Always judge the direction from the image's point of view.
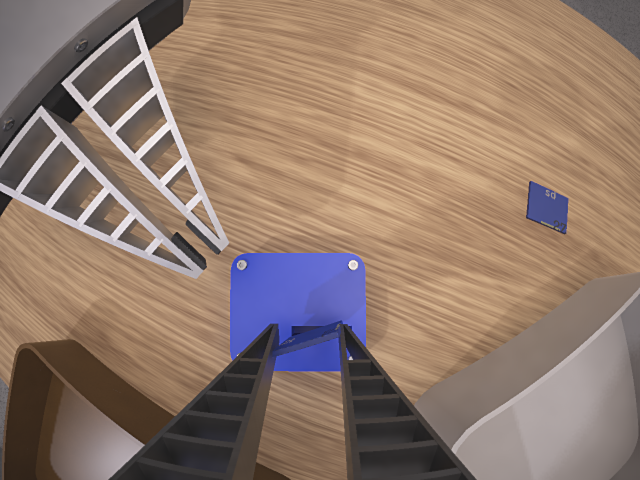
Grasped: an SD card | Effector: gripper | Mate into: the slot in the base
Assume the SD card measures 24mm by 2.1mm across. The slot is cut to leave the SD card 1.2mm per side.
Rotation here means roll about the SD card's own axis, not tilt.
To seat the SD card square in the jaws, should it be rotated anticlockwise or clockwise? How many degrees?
19° clockwise
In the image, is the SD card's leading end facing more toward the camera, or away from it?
Away
